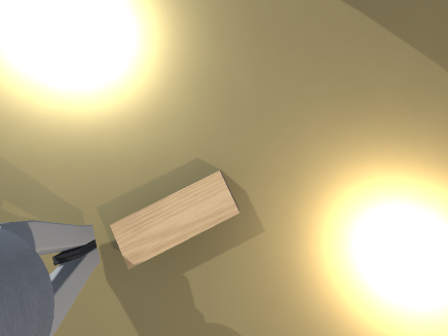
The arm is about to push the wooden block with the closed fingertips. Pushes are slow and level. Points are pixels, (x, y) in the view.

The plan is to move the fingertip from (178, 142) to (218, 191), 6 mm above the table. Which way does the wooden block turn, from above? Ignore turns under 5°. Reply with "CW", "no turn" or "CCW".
CW
